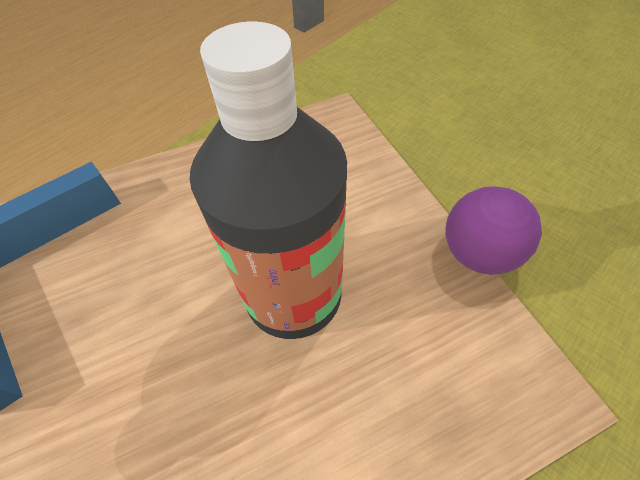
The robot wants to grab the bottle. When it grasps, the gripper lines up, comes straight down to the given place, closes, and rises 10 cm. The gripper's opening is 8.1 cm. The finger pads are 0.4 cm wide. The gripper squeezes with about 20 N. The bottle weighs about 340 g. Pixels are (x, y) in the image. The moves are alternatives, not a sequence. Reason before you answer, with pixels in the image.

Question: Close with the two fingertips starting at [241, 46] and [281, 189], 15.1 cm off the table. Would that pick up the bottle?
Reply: Way in: clear.
The fingers overlap it by 2.3 cm from their tips.
Width at the pads: 2.7 cm
Once gripped, the pads press on it head-on.
Weight: about 340 g
Center of mass: [281, 233], 0.1 cm horizontally from the middle of where it's gripped
The pads can hold that.
Answer: Yes.

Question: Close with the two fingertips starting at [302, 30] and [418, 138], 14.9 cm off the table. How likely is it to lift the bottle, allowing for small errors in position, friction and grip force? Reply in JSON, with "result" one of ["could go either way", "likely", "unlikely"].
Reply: Way in: clear.
Between the pads: nothing. They close 2.4 cm to the side of it.
Answer: {"result": "unlikely"}
